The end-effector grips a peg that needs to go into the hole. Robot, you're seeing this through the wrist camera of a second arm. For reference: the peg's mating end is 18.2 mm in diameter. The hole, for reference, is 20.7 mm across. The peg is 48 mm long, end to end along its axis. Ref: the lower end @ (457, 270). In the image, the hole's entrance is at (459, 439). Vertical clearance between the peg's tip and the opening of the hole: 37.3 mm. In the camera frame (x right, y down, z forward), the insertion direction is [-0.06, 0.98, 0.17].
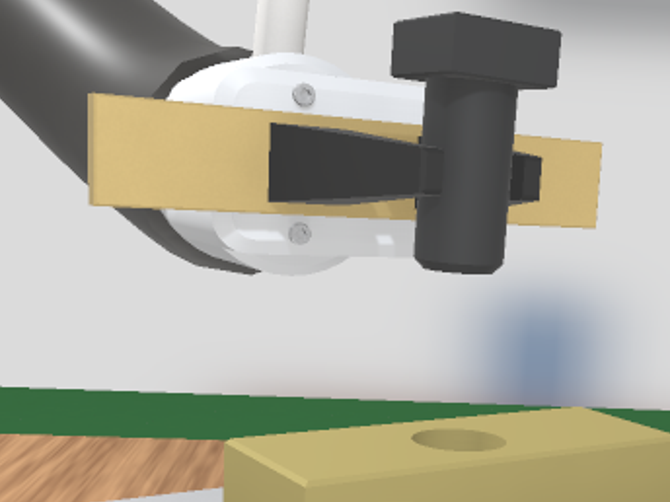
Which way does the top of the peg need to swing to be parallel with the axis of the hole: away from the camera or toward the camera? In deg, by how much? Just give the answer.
0°

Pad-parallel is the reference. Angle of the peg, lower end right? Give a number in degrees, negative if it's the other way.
-1

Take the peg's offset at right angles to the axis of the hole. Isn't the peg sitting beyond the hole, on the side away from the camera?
No

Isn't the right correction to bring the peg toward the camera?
No
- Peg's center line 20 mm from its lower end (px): (465, 169)
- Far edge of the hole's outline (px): (459, 429)
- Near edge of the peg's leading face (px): (457, 273)
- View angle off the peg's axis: 85°
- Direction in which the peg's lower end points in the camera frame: [-0.08, 0.98, 0.18]
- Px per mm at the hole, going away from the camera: 1.1
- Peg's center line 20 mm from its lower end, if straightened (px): (463, 169)
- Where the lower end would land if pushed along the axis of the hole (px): (447, 450)
